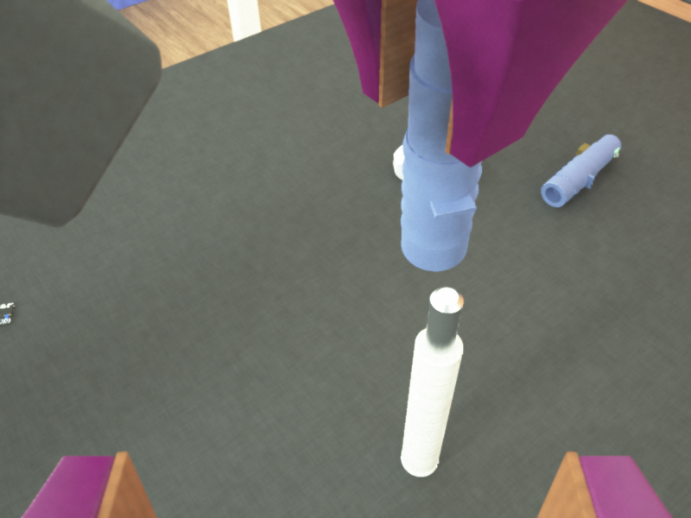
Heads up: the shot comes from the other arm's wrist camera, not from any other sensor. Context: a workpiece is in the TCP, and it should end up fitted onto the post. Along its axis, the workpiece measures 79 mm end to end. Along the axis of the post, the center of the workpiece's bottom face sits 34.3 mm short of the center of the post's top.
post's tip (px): (447, 296)
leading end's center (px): (434, 244)
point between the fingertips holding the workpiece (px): (439, 115)
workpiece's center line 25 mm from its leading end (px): (439, 189)
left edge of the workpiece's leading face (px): (401, 240)
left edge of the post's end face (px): (436, 294)
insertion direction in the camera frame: [0.01, 0.67, 0.74]
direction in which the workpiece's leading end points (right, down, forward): [0.06, 0.58, 0.81]
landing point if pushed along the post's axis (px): (425, 312)

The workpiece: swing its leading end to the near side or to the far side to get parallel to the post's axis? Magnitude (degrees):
7° to the near side

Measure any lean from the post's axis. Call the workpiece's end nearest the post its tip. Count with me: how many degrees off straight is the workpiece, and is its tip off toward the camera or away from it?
7 degrees, away from the camera.

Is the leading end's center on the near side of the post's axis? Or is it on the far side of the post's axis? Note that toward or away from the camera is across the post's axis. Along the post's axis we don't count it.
near side

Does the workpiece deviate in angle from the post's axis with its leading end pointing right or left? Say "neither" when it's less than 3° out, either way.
neither
